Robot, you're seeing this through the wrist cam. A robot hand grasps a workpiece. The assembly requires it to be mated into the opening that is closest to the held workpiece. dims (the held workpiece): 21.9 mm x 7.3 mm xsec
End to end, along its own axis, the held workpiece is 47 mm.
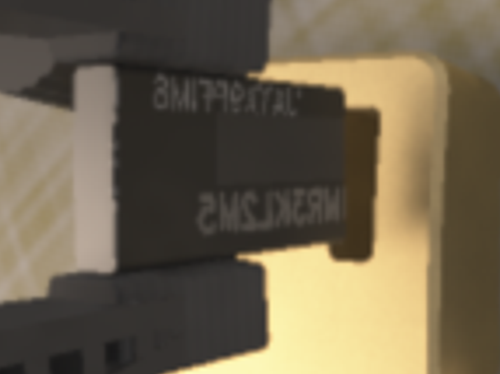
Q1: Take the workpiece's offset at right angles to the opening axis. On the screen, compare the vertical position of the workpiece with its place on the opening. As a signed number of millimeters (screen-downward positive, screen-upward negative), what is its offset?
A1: -1.9 mm

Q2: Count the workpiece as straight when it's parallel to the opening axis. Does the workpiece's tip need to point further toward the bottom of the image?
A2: Yes

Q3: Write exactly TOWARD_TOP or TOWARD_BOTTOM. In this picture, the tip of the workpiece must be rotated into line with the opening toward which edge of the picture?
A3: TOWARD_BOTTOM
